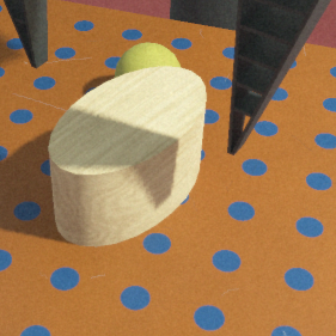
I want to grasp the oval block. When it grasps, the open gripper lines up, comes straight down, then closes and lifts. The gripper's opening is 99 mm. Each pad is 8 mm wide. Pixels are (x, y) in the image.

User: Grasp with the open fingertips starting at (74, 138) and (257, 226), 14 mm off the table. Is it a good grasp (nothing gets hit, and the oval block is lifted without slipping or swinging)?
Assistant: Yes
